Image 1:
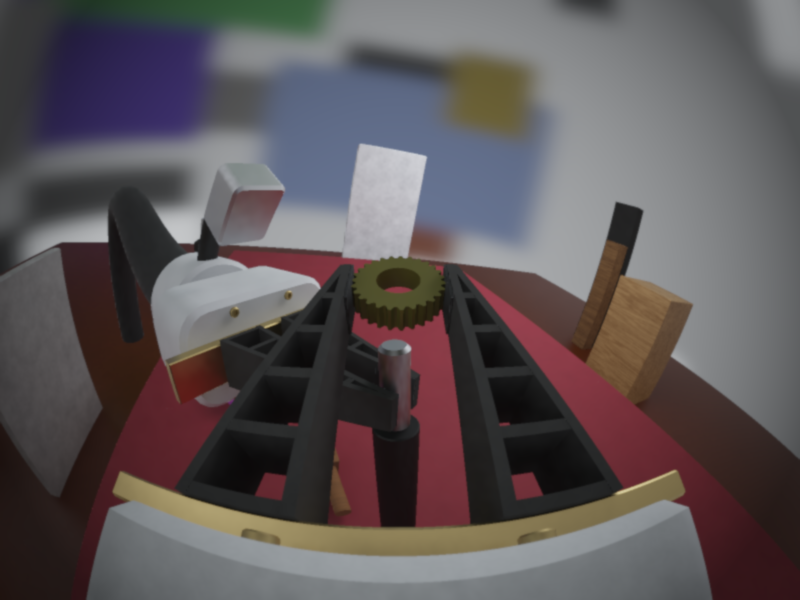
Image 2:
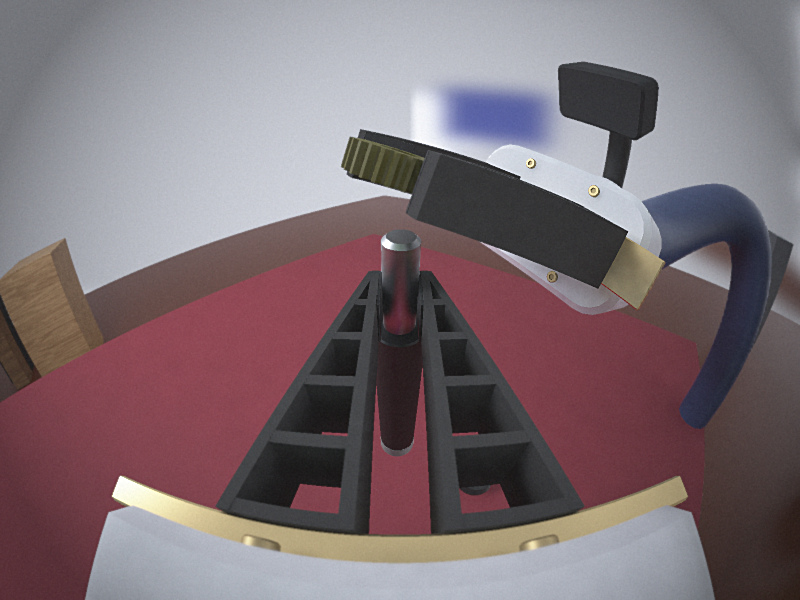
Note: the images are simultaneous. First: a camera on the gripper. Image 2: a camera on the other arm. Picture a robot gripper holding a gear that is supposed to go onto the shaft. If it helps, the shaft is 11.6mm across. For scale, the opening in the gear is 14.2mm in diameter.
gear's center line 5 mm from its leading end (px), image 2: (402, 163)
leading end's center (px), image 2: (396, 181)
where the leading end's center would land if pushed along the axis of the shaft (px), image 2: (395, 234)
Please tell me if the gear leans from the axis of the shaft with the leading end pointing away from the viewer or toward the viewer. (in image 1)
away
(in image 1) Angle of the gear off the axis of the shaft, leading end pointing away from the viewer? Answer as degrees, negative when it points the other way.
21
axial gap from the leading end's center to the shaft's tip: 16.2 mm
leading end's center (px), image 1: (398, 299)
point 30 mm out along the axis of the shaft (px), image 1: (392, 259)
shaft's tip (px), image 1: (394, 344)
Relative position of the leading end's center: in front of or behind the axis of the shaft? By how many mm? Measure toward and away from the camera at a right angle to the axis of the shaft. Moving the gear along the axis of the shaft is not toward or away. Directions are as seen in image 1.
0.8 mm behind
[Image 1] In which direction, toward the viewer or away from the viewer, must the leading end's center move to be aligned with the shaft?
toward
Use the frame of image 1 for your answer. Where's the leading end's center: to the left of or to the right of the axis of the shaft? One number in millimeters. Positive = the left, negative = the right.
-1.6
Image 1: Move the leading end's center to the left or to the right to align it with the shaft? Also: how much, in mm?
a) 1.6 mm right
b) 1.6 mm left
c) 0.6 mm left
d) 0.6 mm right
b
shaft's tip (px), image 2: (401, 236)
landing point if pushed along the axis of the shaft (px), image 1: (398, 343)
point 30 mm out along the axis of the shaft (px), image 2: (403, 131)
